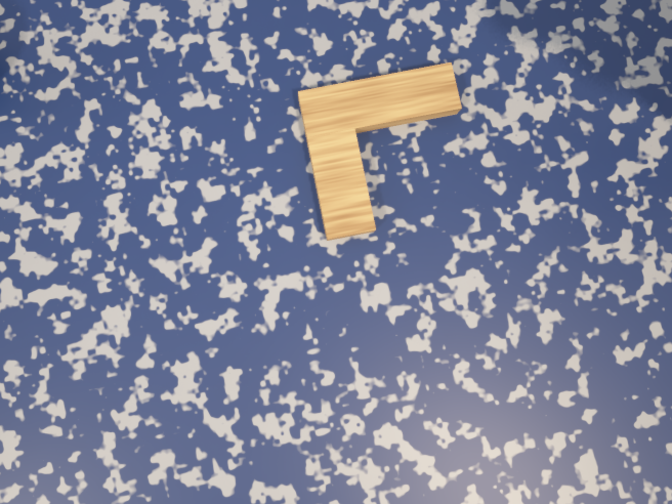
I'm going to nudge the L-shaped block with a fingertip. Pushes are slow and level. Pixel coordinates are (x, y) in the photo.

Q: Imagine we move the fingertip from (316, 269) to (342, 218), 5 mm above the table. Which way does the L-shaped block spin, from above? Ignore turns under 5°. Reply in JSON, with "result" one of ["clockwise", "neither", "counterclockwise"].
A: {"result": "neither"}
